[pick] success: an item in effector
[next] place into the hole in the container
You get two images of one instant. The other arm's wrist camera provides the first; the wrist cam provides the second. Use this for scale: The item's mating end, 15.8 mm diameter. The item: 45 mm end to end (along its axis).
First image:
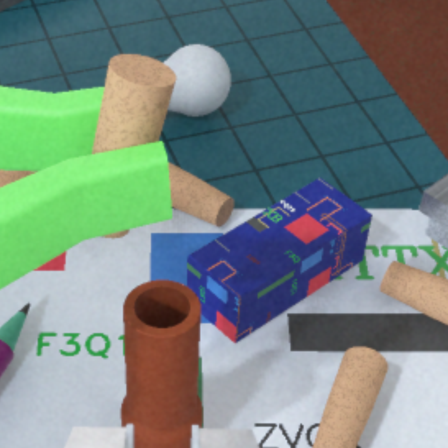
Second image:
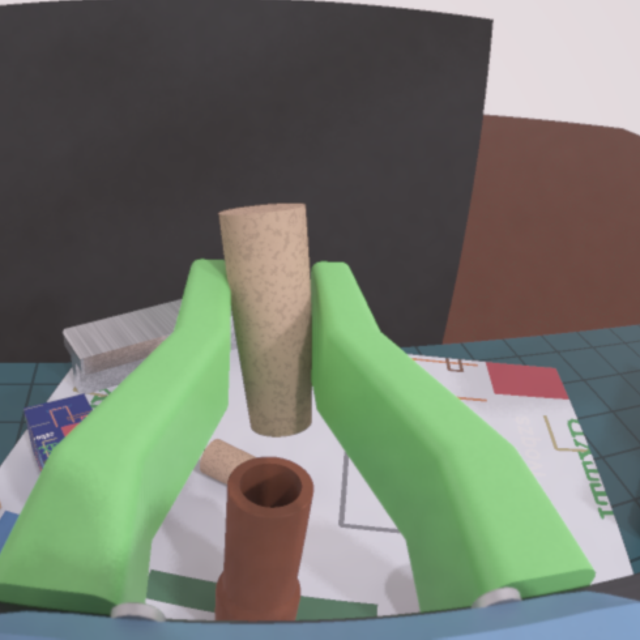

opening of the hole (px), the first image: [162, 307]
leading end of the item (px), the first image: [105, 224]
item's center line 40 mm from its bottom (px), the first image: [138, 89]
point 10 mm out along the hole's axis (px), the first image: [162, 283]
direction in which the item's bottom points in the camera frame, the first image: [-0.23, 0.74, 0.63]
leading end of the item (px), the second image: [281, 423]
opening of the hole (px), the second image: [270, 484]
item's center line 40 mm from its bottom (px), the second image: [264, 234]
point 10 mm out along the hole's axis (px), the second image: [273, 458]
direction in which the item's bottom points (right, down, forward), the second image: [0.11, 0.98, 0.17]
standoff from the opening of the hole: 35 mm
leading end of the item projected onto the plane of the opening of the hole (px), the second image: [269, 528]
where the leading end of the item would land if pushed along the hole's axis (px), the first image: [110, 311]
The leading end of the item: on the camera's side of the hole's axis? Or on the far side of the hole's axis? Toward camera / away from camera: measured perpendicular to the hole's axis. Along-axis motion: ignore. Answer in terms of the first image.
camera's side
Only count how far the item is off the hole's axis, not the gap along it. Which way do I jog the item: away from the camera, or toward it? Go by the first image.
away
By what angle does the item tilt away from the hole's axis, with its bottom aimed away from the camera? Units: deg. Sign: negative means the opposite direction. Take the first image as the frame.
-10
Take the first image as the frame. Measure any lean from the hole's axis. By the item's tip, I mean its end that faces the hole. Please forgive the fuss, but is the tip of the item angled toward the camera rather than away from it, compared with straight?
Yes
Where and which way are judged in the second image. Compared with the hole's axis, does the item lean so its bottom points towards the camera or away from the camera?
towards
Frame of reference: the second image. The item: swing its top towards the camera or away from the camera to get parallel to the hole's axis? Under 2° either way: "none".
towards
